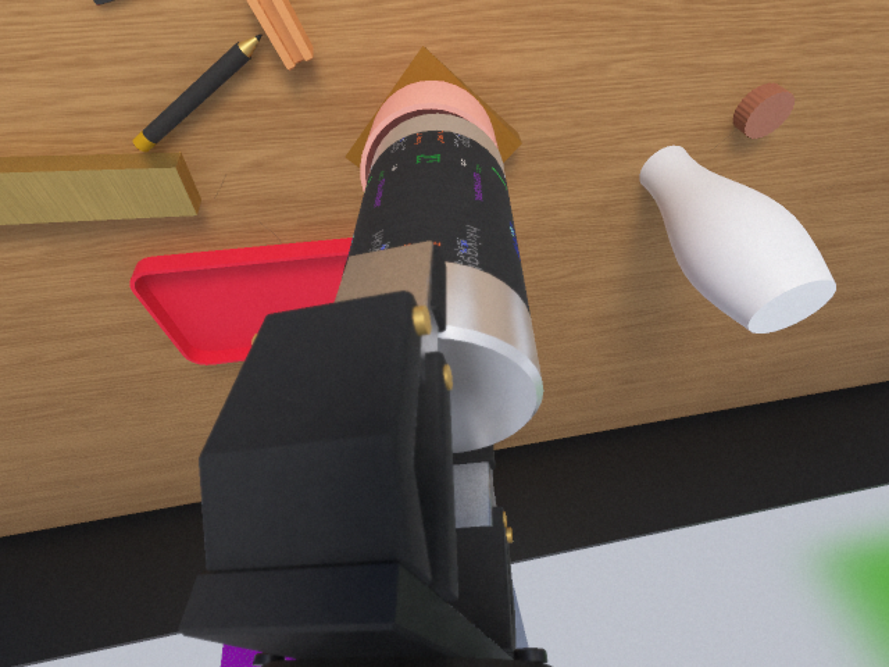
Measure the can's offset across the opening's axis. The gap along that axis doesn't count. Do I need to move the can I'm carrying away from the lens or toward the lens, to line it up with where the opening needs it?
I need to move it away from the lens.
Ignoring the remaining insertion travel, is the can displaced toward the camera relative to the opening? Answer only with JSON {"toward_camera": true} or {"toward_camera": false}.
{"toward_camera": true}
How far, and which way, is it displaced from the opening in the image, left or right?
3.1 mm right
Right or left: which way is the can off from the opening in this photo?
It's off to the right.
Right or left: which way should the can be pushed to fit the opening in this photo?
It should be pushed to the left.
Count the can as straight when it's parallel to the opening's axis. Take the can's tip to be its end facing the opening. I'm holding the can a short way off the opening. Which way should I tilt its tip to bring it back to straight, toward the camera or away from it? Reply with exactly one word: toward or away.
away
